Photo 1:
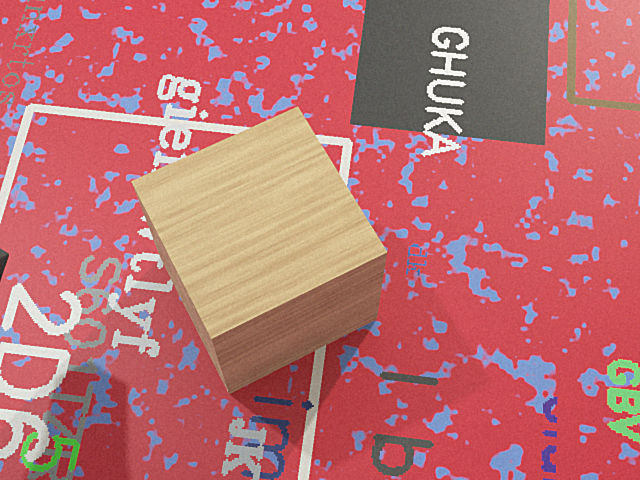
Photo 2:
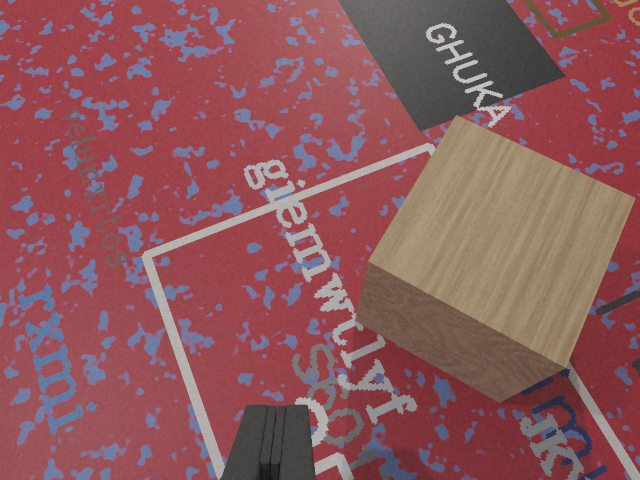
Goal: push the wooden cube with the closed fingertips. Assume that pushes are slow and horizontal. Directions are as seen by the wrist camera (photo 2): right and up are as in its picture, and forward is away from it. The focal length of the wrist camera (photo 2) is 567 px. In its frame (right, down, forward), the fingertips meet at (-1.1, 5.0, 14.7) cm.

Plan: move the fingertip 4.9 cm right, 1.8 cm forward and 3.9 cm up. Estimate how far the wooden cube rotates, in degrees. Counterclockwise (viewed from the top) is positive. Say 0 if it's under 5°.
0

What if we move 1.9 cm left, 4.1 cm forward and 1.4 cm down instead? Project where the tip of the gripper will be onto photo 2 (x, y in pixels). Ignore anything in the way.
(230, 432)

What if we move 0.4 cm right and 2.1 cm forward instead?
(294, 406)

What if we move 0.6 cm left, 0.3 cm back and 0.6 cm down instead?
(253, 456)

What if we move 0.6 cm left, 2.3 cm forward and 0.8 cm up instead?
(261, 378)
